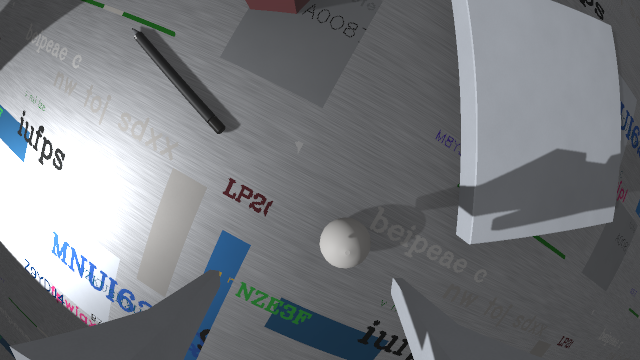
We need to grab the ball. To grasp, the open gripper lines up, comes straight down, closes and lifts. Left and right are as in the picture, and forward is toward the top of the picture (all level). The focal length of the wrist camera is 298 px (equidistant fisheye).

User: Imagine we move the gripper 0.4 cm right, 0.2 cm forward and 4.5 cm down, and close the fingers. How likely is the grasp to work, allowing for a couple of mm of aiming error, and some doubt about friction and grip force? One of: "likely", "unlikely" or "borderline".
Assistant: borderline

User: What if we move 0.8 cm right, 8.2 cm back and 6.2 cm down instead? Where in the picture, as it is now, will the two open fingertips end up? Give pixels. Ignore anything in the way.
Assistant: (269, 335) and (372, 338)
